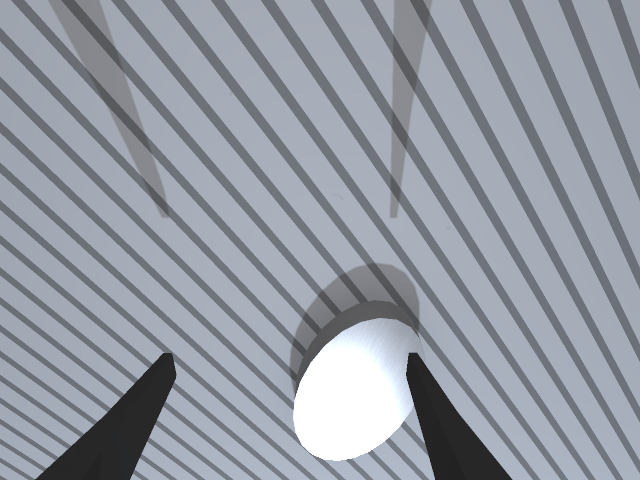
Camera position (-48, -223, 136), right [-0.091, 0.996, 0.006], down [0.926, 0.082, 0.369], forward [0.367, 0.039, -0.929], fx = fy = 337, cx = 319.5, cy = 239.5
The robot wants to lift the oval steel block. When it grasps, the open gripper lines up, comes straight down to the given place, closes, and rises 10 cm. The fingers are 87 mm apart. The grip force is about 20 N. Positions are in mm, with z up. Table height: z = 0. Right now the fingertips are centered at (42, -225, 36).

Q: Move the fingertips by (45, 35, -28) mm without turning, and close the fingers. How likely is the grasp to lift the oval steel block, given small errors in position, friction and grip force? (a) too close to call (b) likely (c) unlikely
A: b

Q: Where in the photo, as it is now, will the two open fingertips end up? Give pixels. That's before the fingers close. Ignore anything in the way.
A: (272, 400) and (444, 399)

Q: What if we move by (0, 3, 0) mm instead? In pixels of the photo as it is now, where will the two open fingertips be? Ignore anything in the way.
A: (183, 364) and (416, 364)

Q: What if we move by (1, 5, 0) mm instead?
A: (186, 367) and (419, 367)

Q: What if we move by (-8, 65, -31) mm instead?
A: (344, 312) and (533, 312)

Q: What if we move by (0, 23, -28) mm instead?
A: (249, 323) and (440, 322)

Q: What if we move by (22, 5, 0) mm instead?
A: (190, 408) and (408, 408)

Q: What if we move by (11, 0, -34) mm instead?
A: (204, 330) and (385, 330)

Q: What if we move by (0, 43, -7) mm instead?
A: (291, 359) and (509, 359)
